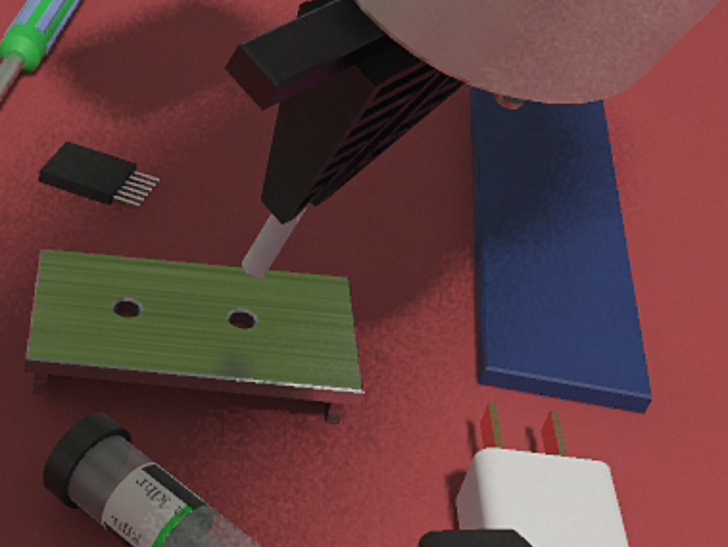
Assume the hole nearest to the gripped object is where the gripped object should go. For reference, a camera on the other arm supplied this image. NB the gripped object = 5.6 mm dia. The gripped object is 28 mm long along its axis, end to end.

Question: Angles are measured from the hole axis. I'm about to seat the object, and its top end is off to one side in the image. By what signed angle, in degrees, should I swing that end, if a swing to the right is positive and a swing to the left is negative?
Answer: -16°

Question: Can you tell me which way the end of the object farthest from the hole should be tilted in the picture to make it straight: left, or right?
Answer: Left
